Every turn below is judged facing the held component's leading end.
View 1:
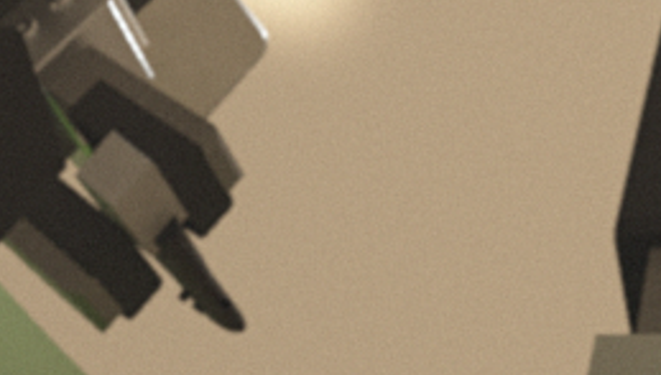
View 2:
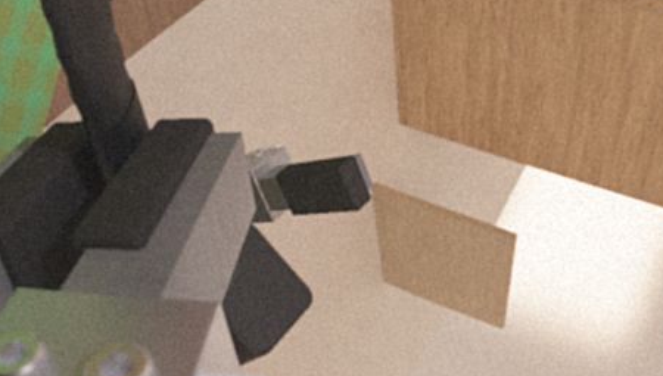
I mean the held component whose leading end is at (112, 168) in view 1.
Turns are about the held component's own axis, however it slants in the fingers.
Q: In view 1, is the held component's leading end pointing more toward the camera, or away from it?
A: Toward
